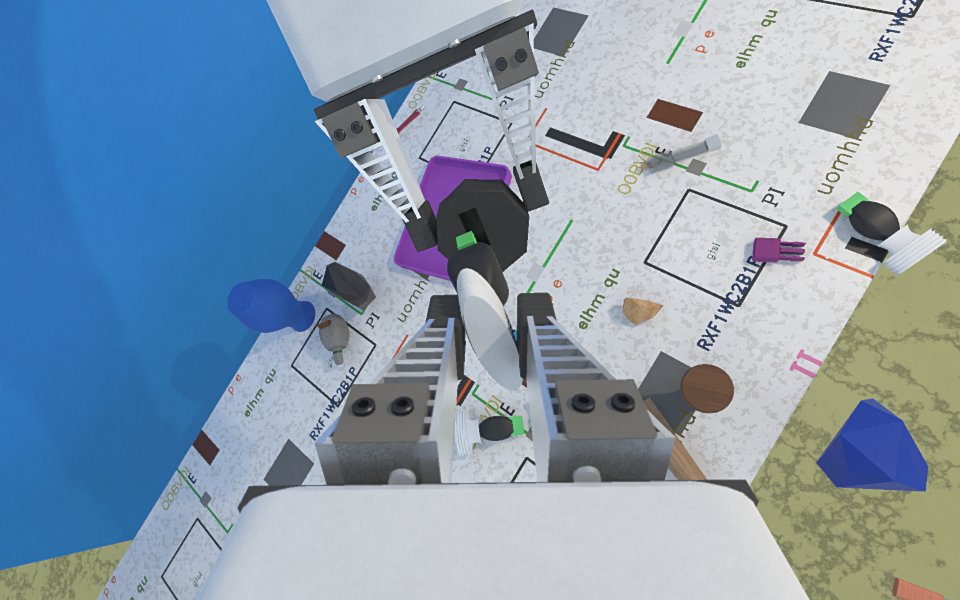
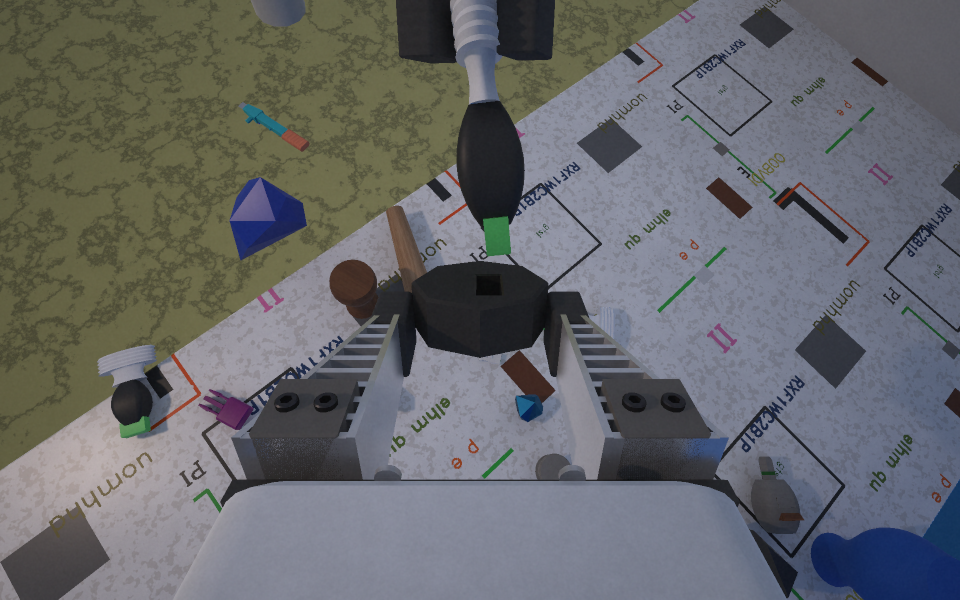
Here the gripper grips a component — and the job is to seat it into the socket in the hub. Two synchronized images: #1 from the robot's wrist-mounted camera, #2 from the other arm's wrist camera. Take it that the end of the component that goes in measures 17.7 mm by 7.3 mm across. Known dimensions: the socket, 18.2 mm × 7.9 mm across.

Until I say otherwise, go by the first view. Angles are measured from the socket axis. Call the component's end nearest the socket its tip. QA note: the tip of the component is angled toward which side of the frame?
Left
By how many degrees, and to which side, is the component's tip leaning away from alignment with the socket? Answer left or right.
7 degrees, left
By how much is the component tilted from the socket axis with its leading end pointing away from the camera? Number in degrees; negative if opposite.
-1
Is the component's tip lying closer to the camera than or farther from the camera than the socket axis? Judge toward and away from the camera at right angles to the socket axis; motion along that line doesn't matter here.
Farther
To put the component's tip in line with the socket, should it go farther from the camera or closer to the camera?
Closer
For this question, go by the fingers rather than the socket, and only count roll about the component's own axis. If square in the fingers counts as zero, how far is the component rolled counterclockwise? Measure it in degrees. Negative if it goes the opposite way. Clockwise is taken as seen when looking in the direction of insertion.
+20
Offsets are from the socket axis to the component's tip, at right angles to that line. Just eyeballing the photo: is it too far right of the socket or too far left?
It's too far left.
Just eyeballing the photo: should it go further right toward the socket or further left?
It should go further right.
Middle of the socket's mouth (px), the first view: [474, 230]
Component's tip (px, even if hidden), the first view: [471, 250]
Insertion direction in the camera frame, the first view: [0.00, -0.50, 0.86]
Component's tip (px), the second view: [498, 249]
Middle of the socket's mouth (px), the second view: [488, 283]
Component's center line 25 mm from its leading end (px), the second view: [490, 168]
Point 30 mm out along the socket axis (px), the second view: [489, 187]
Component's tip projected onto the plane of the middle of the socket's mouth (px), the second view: [497, 279]
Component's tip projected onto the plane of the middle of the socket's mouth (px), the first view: [471, 241]
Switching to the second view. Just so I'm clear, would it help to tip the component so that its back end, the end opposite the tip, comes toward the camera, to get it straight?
Yes
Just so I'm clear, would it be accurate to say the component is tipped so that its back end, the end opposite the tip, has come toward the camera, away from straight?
No
